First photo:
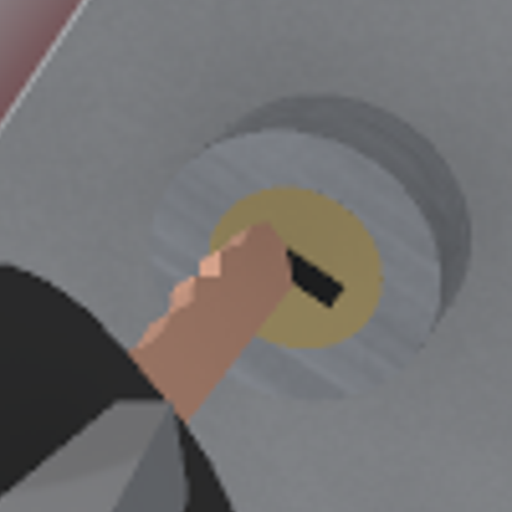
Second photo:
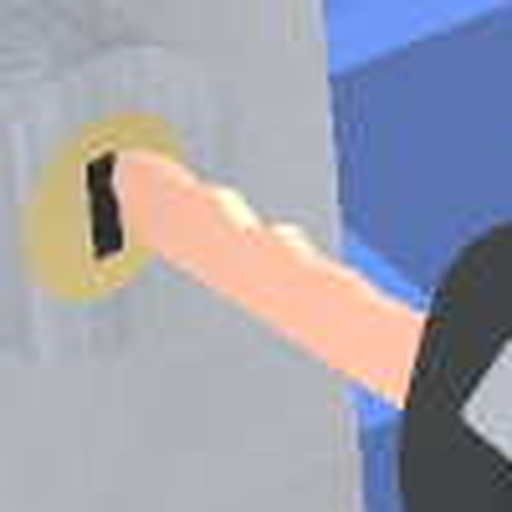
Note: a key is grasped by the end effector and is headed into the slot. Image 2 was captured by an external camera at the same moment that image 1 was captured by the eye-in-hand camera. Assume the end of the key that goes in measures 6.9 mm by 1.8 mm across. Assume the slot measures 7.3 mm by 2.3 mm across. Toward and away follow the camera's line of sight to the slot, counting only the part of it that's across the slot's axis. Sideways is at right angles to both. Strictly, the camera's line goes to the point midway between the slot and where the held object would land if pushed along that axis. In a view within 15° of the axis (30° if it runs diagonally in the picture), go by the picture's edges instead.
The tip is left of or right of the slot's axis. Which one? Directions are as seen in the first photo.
left

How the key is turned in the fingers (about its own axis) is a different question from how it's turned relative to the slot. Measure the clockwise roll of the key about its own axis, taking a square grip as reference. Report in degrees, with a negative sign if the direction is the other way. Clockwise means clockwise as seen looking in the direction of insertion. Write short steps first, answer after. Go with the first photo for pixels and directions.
Across its tip, its midline runs from (257, 227) to (275, 249)
Square in the fingers, that would run from (264, 225) to (268, 251)
So it's rolled about 30° counterclockwise
Answer: -30

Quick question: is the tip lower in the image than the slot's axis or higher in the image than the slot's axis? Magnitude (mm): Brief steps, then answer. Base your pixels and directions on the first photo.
Tip at (266, 238), slot at (295, 268)
Gap along the axis ≈ 1.0 mm
Pushed straight in, it lands at (270, 234)
Its miss has a component of 35.2 px up in the image
Scale that way ≈ 12.78 px/mm
Offset = 35.2 / 12.78 = 2.8 mm
Answer: higher, 2.8 mm

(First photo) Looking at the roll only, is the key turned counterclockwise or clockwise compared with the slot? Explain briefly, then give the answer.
Across its tip, its midline runs from (257, 227) to (275, 249)
Matched to the slot, that would run from (254, 230) to (278, 246)
So it's rolled about 21° clockwise
Answer: clockwise
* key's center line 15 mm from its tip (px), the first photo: (202, 313)
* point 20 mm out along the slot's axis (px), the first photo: (204, 372)
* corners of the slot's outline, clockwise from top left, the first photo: (261, 228), (346, 286), (329, 308), (245, 251)
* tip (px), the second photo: (124, 165)
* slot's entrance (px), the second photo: (104, 206)
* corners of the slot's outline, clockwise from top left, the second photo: (85, 164), (113, 150), (123, 248), (95, 262)
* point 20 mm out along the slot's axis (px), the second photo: (311, 336)
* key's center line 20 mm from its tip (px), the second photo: (337, 300)
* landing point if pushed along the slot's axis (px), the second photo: (115, 159)

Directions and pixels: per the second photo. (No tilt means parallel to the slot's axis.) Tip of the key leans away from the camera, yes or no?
No

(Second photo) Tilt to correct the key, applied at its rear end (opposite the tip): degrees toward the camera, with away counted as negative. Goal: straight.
2°
